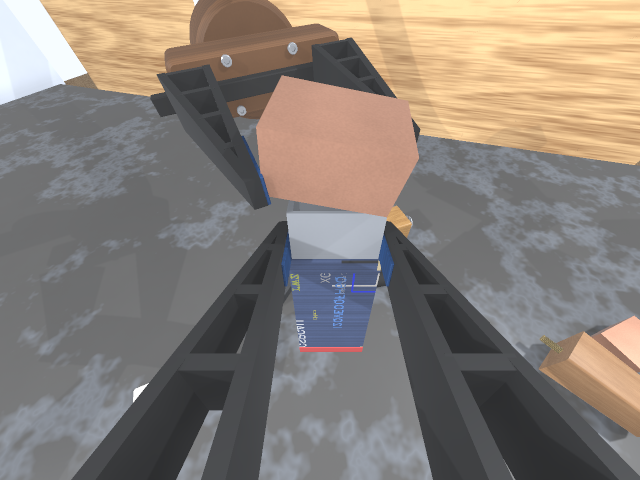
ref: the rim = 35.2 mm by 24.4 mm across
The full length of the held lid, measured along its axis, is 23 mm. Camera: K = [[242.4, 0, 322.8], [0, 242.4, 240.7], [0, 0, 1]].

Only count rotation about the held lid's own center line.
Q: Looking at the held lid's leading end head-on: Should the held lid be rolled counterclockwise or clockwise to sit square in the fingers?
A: clockwise
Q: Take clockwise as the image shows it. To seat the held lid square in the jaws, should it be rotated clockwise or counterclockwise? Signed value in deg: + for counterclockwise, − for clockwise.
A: 31
